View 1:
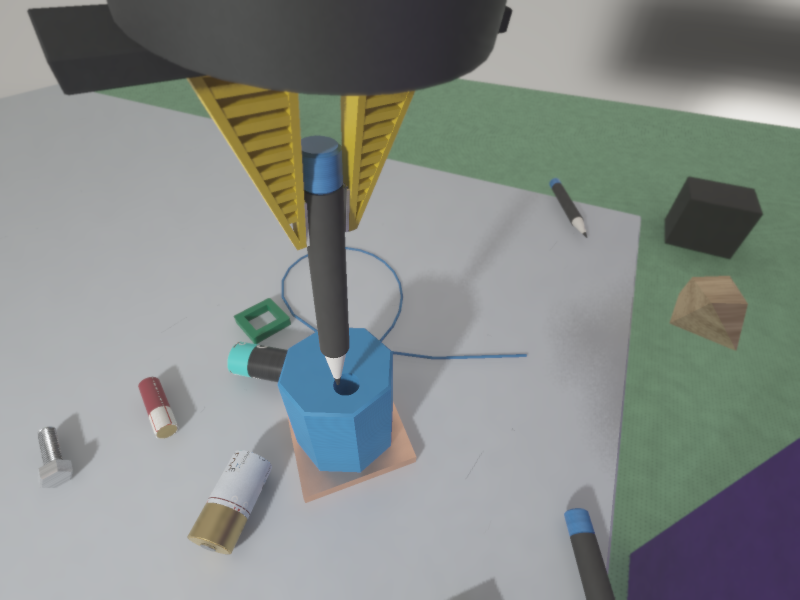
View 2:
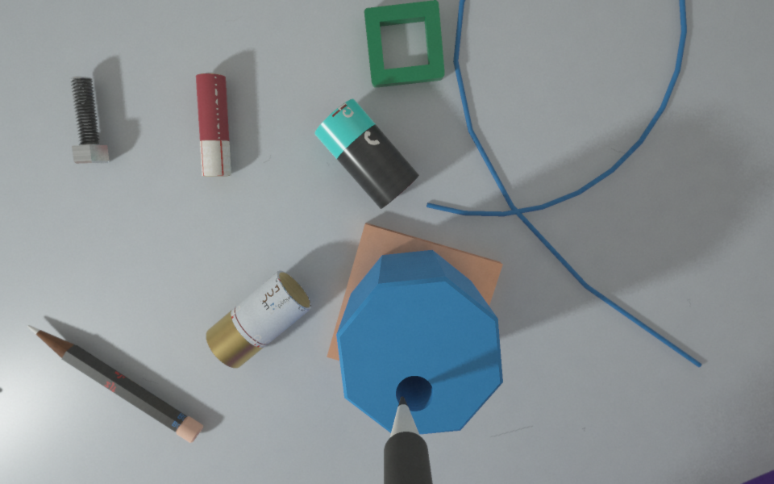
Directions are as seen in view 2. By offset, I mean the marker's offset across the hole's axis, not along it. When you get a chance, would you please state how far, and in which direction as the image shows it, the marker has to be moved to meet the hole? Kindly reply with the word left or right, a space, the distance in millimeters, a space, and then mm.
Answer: right 5 mm
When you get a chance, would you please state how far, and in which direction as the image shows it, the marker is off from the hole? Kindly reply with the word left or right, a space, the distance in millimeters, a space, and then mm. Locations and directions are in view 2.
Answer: left 5 mm
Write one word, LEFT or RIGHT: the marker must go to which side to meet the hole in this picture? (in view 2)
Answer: RIGHT
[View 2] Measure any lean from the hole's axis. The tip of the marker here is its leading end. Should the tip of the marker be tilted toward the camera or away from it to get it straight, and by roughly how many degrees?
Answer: Away from the camera, 4°
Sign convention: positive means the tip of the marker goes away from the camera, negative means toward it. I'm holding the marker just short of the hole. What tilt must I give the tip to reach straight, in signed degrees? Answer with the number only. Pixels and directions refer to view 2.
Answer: 4
